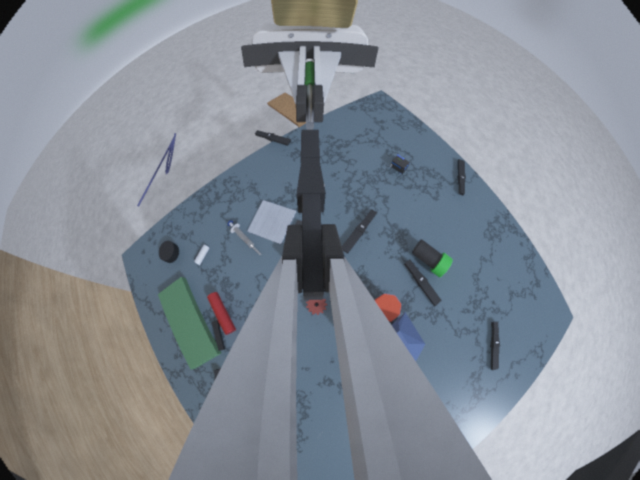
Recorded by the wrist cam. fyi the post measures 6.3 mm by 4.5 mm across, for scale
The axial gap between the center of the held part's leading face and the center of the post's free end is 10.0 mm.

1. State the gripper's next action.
It's lined up and straight, so slide it straight on.

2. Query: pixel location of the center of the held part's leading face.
(309, 136)

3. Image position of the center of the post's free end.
(309, 125)

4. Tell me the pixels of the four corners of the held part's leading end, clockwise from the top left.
(301, 129), (318, 128), (318, 144), (301, 144)

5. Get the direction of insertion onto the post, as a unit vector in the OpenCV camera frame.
[-0.04, -0.92, 0.40]

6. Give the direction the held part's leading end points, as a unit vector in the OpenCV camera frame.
[-0.04, -0.92, 0.40]

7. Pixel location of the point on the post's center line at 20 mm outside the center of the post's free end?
(310, 148)

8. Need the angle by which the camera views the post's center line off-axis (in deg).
37.6°

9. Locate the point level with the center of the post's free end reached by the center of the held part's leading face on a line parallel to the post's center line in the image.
(309, 125)

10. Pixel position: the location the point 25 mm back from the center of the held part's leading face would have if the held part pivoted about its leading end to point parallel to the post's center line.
(310, 169)
